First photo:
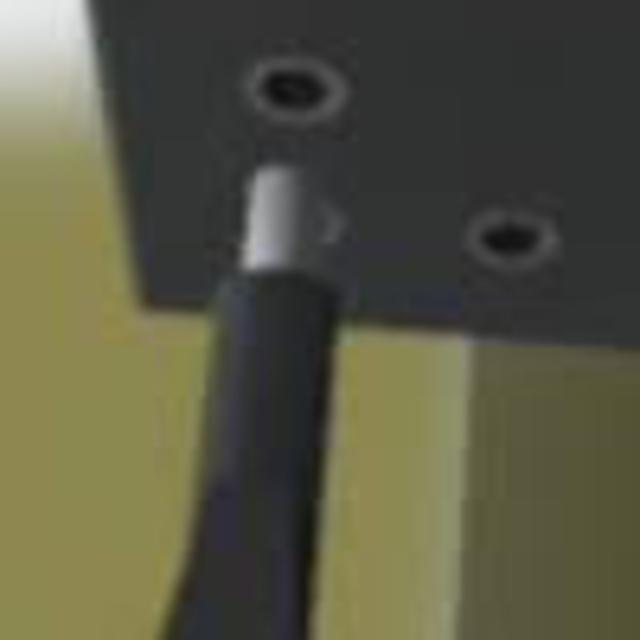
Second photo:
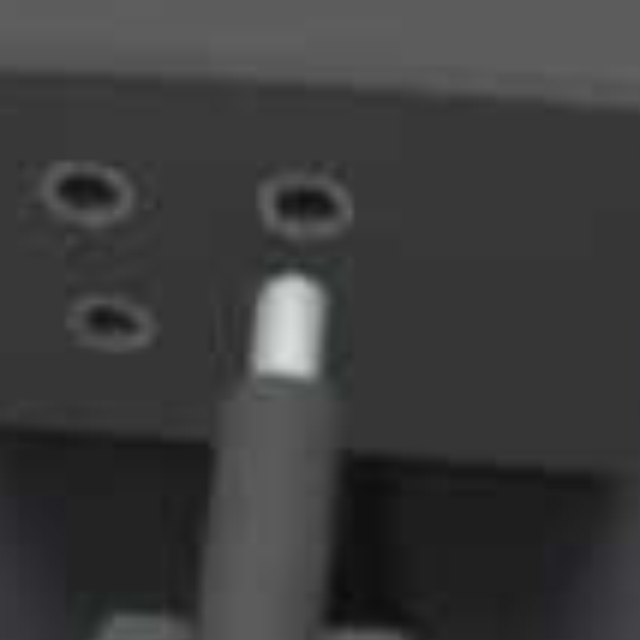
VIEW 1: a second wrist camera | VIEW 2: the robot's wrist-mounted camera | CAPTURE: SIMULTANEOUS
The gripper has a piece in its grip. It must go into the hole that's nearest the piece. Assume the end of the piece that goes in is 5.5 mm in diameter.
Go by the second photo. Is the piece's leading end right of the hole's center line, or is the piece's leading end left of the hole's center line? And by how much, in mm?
0 mm
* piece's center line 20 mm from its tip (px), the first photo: (267, 408)
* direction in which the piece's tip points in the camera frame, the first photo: [0.09, -0.88, 0.47]
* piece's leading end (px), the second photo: (294, 292)
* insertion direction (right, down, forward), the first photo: [0.11, -0.89, 0.45]
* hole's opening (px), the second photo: (305, 207)
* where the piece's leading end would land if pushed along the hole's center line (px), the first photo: (301, 91)
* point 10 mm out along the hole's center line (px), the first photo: (282, 193)
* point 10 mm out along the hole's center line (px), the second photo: (292, 301)
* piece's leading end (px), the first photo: (291, 180)
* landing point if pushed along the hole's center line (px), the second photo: (305, 211)
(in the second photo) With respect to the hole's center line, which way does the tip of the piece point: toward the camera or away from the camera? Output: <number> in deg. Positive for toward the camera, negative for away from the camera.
1
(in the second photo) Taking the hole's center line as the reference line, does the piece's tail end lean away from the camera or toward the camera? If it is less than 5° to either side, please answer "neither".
neither
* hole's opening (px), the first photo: (295, 90)
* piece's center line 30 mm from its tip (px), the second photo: (259, 625)
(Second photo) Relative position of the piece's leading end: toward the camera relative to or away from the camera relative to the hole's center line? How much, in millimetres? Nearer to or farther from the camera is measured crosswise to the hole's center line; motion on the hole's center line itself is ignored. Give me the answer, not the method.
away, 1 mm
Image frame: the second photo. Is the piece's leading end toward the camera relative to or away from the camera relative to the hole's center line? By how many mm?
away, 1 mm
